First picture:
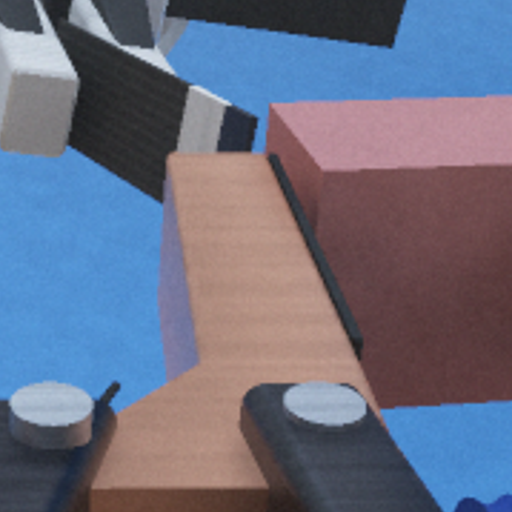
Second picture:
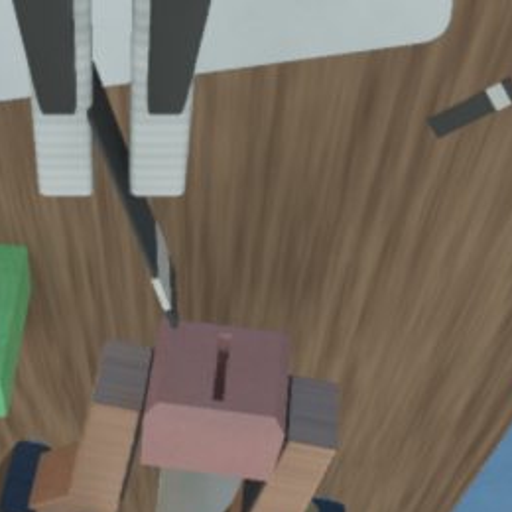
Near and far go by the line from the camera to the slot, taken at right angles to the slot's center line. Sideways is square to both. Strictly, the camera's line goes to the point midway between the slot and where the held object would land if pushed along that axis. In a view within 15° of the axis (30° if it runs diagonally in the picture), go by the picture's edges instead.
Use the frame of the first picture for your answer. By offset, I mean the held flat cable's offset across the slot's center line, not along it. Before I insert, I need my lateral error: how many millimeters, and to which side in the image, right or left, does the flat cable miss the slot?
8.4 mm, left
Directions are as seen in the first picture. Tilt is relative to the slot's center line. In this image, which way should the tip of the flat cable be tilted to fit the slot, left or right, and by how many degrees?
Left, 17 degrees
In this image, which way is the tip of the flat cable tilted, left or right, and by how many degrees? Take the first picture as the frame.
Right, 17 degrees
